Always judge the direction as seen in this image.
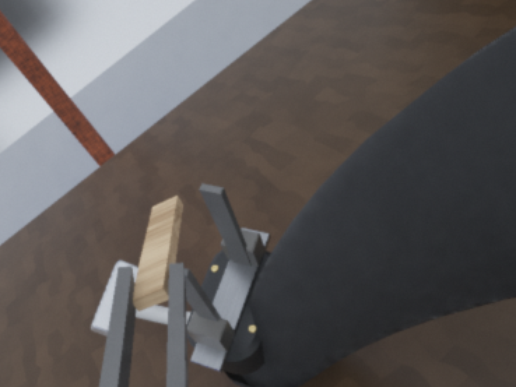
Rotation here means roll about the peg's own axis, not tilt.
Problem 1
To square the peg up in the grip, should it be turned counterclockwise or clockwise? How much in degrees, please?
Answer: clockwise, 25°
